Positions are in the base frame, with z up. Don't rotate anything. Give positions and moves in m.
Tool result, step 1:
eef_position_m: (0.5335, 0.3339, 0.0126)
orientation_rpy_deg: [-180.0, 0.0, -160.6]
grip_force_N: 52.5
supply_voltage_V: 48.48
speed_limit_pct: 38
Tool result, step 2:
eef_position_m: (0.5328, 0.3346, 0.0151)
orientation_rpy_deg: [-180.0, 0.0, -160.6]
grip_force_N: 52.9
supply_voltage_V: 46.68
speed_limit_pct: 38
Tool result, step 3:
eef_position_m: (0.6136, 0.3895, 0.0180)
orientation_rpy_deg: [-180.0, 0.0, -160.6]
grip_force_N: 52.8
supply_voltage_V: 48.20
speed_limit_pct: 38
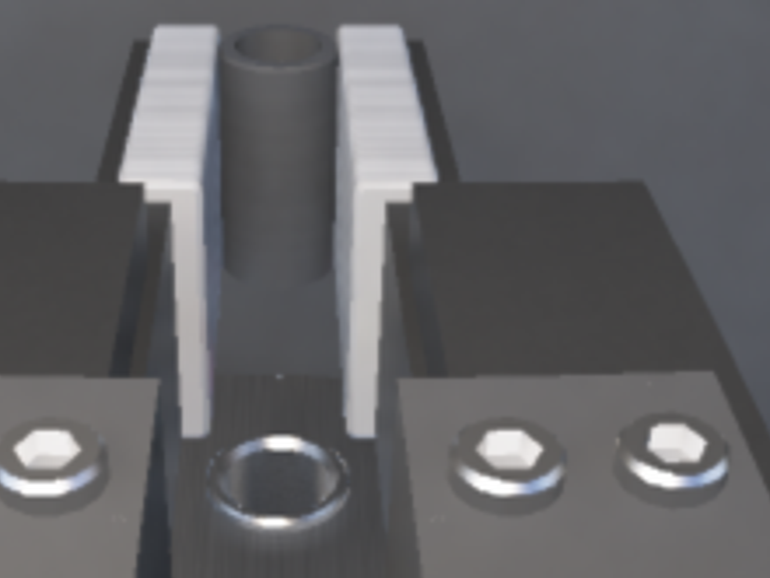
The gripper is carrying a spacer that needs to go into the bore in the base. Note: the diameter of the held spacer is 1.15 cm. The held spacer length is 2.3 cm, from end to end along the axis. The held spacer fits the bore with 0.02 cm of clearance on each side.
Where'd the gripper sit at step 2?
(0.5328, 0.3346, 0.0151)
